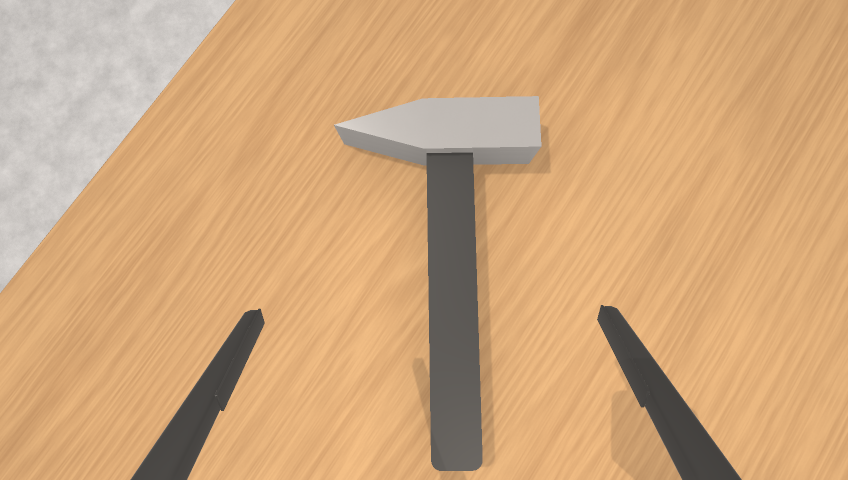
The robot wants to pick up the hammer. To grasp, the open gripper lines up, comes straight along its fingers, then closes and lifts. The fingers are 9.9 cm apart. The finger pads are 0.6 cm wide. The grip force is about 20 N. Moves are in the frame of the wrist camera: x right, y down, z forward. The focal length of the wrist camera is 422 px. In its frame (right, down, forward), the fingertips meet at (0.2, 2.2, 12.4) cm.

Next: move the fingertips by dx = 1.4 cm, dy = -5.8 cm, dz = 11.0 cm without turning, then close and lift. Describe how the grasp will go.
It's held firmly, and lifts cleanly.

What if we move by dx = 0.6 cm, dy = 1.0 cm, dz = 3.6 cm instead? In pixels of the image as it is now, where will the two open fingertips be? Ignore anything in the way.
(314, 324) and (574, 321)

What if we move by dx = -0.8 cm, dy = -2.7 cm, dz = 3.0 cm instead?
(272, 226) and (543, 223)

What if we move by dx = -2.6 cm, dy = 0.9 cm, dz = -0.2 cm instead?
(171, 347) and (511, 344)

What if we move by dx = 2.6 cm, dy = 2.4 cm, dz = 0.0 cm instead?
(351, 396) and (688, 393)

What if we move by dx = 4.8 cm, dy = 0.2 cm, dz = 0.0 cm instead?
(424, 322) and (762, 318)

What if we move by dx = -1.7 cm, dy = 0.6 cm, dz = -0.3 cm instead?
(199, 339) and (544, 335)

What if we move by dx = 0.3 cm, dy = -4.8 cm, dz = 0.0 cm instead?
(273, 152) and (609, 147)

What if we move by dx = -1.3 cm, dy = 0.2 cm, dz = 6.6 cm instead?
(289, 294) and (508, 291)
